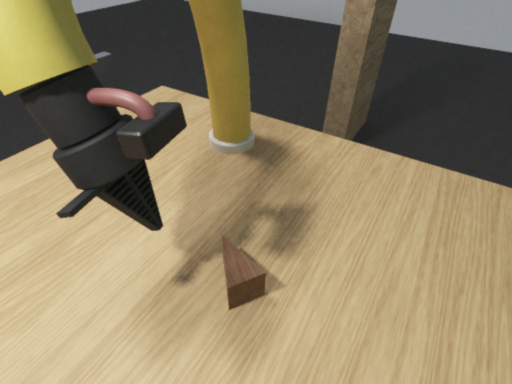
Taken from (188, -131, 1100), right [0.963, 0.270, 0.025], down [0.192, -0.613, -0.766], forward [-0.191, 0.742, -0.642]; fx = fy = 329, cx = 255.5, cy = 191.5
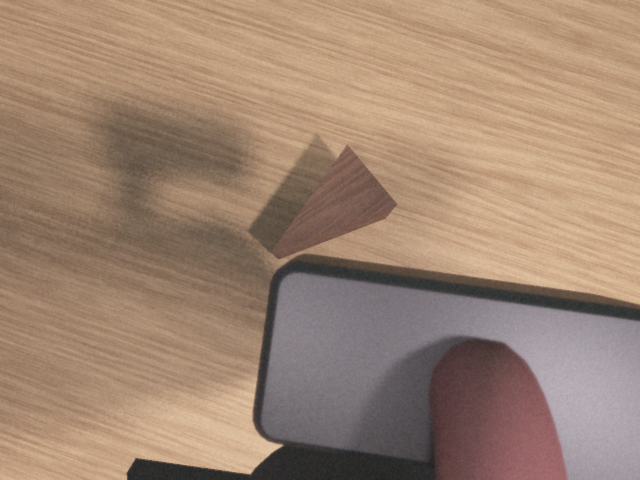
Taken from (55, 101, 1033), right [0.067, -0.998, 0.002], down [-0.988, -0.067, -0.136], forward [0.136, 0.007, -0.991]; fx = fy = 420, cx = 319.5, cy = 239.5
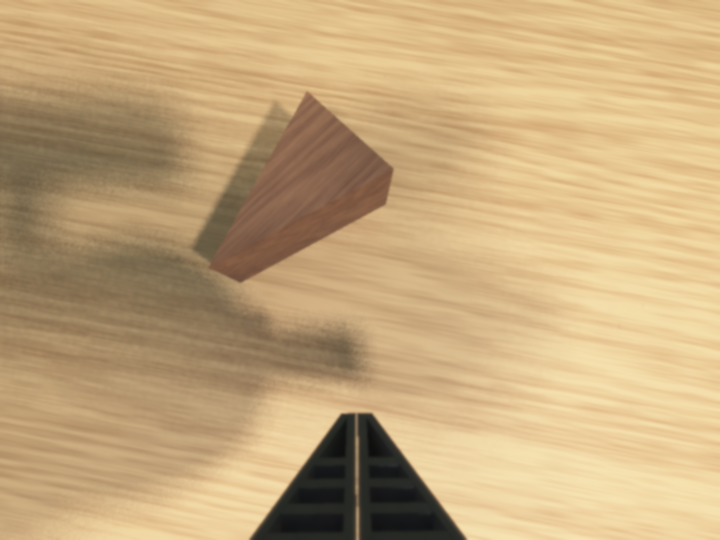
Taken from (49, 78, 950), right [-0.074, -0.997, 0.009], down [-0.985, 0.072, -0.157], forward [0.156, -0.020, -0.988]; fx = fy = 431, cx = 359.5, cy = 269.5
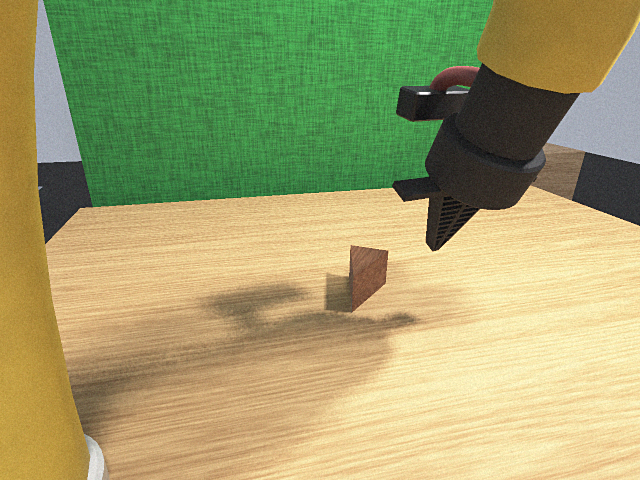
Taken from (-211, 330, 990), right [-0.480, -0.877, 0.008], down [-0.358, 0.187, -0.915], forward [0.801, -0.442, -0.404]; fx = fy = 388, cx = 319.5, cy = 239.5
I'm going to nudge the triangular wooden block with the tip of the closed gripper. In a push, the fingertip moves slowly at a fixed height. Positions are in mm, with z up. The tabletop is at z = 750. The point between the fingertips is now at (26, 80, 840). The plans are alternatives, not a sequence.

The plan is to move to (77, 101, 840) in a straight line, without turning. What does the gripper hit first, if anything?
Nothing

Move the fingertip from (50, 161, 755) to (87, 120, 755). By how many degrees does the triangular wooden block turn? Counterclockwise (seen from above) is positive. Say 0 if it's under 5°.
0

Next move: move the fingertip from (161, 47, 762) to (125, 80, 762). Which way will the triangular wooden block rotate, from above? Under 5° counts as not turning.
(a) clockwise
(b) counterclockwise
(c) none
c

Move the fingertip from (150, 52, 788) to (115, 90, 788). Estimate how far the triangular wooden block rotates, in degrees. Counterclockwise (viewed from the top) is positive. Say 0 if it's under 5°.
0

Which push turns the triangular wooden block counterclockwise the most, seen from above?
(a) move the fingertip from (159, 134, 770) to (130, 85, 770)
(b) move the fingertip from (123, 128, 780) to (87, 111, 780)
(b)
